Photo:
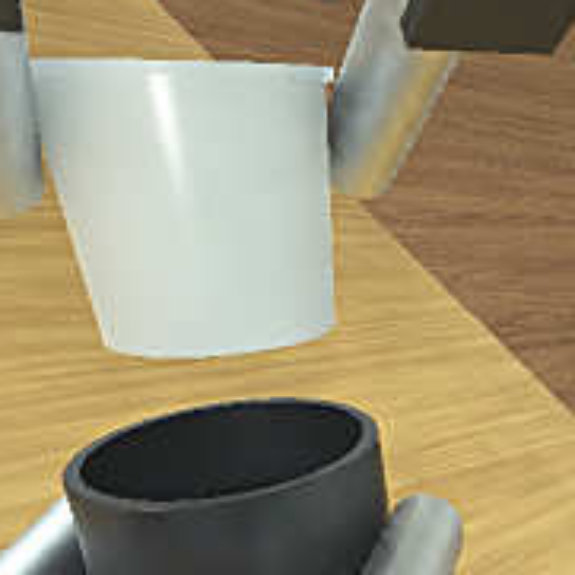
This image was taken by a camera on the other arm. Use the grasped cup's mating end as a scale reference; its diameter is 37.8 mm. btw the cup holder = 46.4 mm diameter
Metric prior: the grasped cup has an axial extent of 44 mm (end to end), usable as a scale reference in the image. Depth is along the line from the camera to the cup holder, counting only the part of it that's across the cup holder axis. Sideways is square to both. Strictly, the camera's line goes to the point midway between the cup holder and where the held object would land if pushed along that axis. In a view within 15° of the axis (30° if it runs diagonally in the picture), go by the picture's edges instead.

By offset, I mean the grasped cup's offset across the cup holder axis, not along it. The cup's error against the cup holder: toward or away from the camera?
Away
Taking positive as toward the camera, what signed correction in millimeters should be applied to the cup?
+8.9 mm
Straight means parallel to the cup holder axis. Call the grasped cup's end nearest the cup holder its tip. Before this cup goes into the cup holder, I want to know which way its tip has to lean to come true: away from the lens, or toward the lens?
Away from the lens
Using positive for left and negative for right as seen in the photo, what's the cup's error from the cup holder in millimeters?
-2.9 mm
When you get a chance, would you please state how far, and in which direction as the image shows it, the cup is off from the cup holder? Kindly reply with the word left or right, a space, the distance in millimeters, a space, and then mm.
right 2.9 mm
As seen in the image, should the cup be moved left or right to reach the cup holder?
Left
